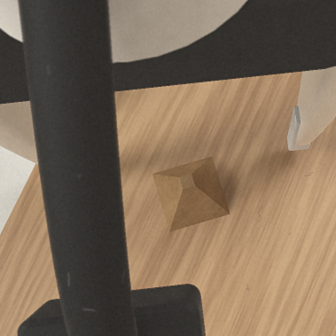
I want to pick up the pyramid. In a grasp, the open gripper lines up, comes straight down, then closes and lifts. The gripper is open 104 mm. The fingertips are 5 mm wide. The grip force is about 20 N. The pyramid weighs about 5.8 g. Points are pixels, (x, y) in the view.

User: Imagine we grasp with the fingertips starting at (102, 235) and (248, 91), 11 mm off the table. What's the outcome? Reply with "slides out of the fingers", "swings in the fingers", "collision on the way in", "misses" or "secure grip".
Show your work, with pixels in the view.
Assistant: Way in: clear.
The fingers overlap it by 3 mm from their tips.
They meet a corner or a slope.
That's too steep for friction to hold.
Answer: slides out of the fingers
